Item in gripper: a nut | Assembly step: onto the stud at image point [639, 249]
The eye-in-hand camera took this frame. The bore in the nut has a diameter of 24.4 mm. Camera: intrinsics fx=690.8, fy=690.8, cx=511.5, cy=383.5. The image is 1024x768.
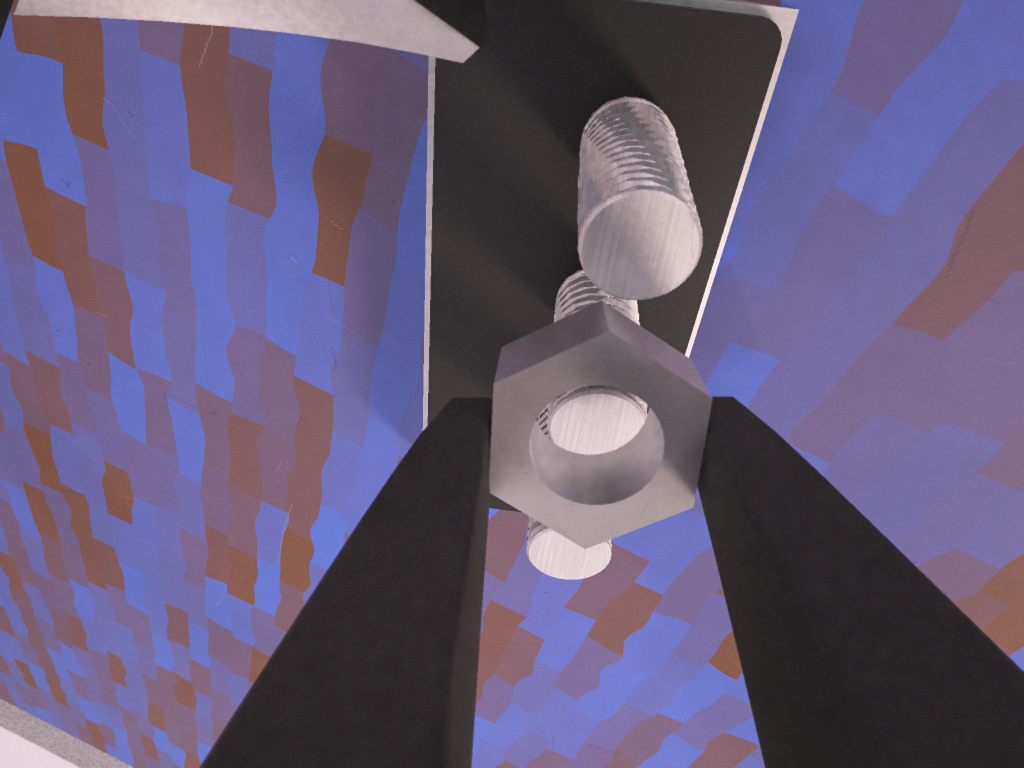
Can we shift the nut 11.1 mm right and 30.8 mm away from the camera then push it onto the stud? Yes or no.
No. That move goes the wrong way. Swing the nut's back end 3.7 degrees left and 16.3 degrees away from the camera, pivoting on its leading end. Shift the nut 11.1 mm right and 30.8 mm toward the camera. Then guide it straight on.

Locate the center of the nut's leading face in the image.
x=590, y=402

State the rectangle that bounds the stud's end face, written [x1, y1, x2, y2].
[581, 194, 698, 299]

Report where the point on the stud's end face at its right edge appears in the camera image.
x=699, y=244

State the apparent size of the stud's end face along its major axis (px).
118

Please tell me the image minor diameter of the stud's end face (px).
103

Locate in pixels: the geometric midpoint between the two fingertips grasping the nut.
x=590, y=420

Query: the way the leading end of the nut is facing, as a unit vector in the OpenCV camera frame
[0.06, -0.37, 0.93]

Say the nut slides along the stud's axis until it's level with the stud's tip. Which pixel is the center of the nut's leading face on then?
x=590, y=381

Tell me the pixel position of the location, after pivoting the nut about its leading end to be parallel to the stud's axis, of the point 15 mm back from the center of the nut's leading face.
x=591, y=452

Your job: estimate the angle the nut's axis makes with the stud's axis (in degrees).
16.7
